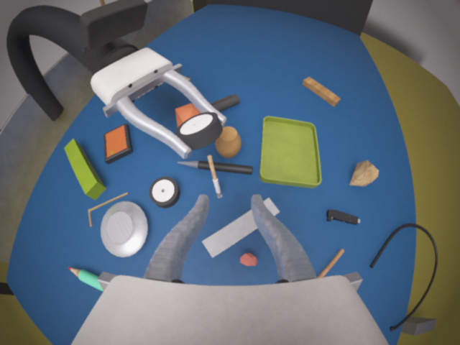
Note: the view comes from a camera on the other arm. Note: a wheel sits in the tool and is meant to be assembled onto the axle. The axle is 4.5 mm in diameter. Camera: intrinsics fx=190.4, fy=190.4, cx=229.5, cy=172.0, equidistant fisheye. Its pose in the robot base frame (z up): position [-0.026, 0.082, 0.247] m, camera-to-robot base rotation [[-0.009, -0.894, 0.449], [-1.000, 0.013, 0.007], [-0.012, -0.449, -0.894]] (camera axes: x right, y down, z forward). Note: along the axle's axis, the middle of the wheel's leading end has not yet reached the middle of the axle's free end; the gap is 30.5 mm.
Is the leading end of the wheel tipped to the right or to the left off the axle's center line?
Right

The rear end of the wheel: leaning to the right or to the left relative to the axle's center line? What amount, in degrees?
10 degrees left

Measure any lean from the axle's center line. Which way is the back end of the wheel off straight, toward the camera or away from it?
Away from the camera, by 10°.

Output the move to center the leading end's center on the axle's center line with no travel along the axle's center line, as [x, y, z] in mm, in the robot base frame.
[1.8, -1.8, -0.3]

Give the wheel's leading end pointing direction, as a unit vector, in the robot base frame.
[-0.33, -0.30, -0.90]
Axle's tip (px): x=209, y=156
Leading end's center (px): x=202, y=136
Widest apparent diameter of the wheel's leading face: 45 px
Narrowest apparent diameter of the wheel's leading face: 21 px
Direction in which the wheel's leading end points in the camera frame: [0.31, 0.69, 0.65]
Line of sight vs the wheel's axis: 63 degrees
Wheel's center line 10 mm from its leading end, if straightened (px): x=199, y=127
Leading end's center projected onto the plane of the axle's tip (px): x=207, y=158
